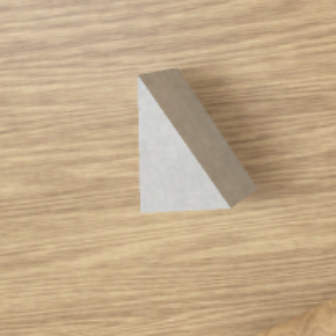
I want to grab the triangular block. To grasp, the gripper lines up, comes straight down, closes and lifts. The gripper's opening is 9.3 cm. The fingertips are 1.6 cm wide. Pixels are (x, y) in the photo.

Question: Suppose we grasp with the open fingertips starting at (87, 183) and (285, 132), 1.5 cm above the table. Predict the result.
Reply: It's held firmly, and lifts cleanly.
